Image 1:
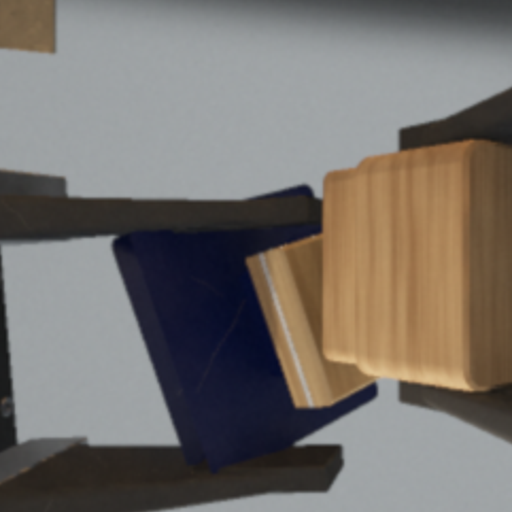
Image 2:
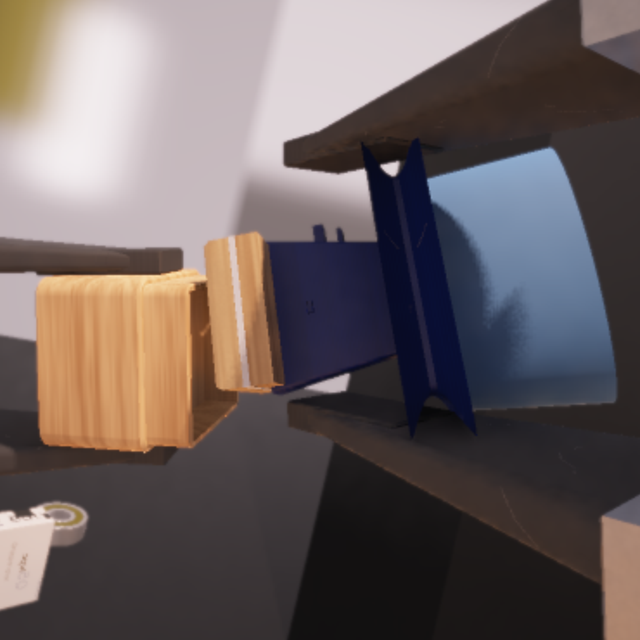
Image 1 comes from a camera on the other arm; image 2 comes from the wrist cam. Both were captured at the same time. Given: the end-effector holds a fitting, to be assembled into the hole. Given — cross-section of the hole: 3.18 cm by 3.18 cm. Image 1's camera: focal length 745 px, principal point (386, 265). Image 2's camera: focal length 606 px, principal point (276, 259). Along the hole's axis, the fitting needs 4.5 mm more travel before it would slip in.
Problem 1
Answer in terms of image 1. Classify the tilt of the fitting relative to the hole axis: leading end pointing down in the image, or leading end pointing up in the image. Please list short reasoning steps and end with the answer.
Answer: Leading end at (365, 302)
50 mm back along its center line: (237, 327)
If it were straight, that would be at (228, 294)
The difference has a component of 32.6 px down in the image
At about 4.05 px/mm, that's 32.6 / 4.05 = 8.0 mm
Its rear end leans asin(8.0 / 50) = 9° that way, so its leading end points up in the image
Answer: Up
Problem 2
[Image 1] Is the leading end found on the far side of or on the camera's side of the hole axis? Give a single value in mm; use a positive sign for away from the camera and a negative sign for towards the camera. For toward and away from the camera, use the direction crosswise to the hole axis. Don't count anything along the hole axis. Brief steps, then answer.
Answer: Image 1: leading end at (365, 302), hole at (390, 265)
Image 2: leading end at (231, 323), hole at (216, 352)
Let g be the gap along the axis, d the offset away from image 1's camera, and s the offset downward in image 1
s ≈ 7.3 mm
In image 1 it looks 4.8 mm out along the axis: 0.7 g - 0.71 d + 0.03 s = 4.8
In image 2 it looks 3.0 mm out along the axis: 0.95 g + 0.32 d - 0.08 s = 3.0
Solving: g = 4.5 mm, d = -2.1 mm
Answer: -2.1
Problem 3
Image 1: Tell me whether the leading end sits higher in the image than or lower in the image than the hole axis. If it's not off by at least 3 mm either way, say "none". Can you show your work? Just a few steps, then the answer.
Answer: Leading end at (365, 302), hole at (390, 265)
Gap along the axis ≈ 4.5 mm
Pushed straight in, it lands at (381, 302)
Its miss has a component of 37.5 px down in the image
Scale that way ≈ 5.13 px/mm
Offset = 37.5 / 5.13 = 7.3 mm
Answer: Lower
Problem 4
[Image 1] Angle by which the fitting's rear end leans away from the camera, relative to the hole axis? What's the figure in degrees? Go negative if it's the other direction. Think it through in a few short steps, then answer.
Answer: Leading end at (365, 302)
50 mm back along its center line: (237, 327)
If it were straight, that would be at (228, 294)
The difference has a component of 8.7 px away from the camera
At about 3.49 px/mm, that's 8.7 / 3.49 = 2.5 mm
Its rear end leans asin(2.5 / 50) = 3° that way, so its leading end points towards the camera
Answer: 3
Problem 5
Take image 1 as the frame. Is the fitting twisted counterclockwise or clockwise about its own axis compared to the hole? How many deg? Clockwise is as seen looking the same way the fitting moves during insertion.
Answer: 16° clockwise
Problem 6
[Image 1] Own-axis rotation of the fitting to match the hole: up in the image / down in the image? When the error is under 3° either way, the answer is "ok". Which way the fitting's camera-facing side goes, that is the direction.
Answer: Up
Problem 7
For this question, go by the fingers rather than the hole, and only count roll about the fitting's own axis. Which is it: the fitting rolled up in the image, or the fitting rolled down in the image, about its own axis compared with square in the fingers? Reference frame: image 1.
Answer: Down
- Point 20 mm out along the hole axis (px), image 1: (325, 265)
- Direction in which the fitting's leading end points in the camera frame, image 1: [0.65, -0.16, -0.74]
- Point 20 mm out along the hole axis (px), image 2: (300, 355)
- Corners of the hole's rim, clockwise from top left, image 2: (189, 291), (235, 280), (237, 401), (193, 442)
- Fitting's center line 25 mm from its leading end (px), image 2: (339, 306)
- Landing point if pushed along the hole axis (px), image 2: (212, 323)
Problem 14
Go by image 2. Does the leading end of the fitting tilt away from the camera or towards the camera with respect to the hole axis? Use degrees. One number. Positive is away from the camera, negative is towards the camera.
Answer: -1
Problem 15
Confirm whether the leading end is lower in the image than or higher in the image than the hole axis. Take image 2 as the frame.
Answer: Higher
